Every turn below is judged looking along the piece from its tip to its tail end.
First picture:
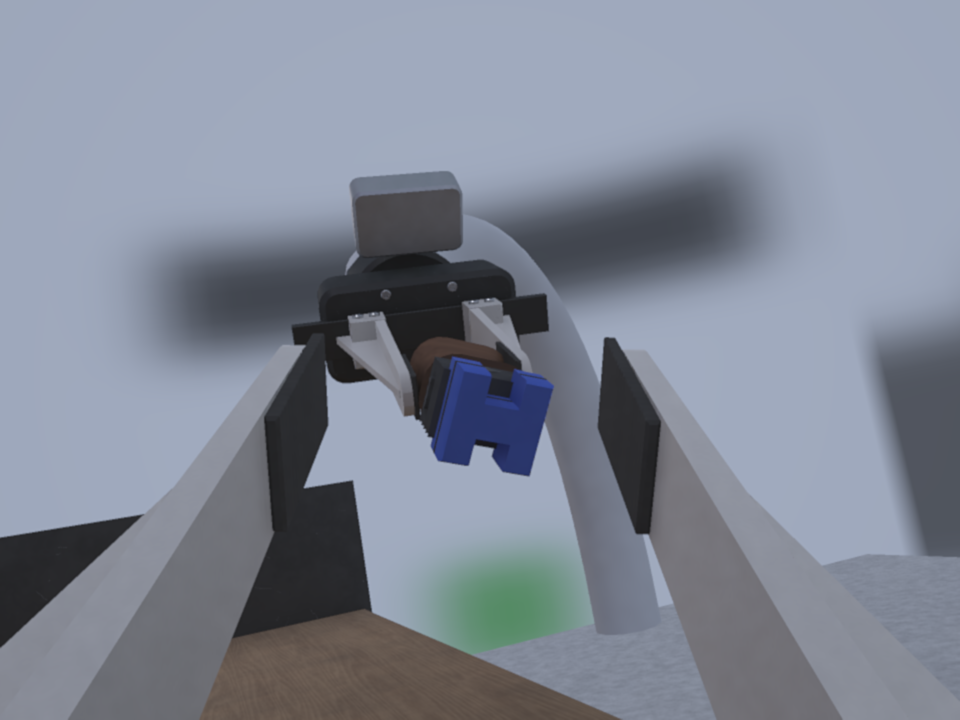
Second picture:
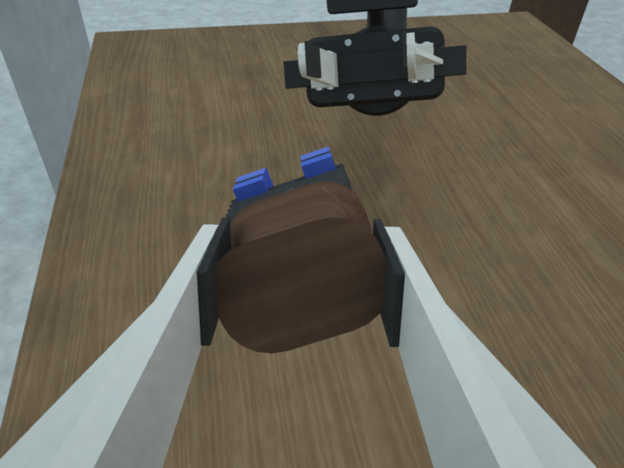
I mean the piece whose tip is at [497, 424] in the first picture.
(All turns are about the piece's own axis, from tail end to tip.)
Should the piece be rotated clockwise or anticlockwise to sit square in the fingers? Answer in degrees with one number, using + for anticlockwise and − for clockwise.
20
